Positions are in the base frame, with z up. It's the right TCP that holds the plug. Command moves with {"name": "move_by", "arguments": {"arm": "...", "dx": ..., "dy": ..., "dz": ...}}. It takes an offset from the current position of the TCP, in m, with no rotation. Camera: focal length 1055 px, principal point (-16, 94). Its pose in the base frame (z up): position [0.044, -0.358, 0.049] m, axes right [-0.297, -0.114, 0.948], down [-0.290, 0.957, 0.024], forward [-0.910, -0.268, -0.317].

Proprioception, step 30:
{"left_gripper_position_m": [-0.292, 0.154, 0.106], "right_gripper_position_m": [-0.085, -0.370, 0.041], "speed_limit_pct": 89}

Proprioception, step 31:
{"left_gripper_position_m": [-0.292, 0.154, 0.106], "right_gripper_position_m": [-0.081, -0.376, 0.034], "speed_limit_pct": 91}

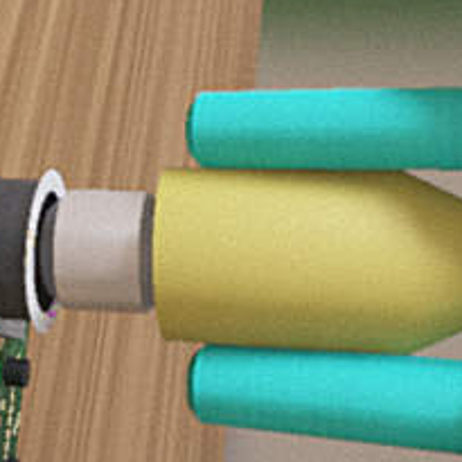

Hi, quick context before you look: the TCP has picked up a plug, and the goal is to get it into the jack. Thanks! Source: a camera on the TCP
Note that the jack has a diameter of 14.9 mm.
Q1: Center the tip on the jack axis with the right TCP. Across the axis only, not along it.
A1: {"name": "move_by", "arguments": {"arm": "right", "dx": 0.000, "dy": 0.000, "dz": 0.000}}
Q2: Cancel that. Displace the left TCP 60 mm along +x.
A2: {"name": "move_by", "arguments": {"arm": "left", "dx": 0.060, "dy": 0.000, "dz": 0.000}}
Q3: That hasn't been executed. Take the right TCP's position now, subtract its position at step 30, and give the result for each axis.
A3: [0.004, -0.006, -0.007]
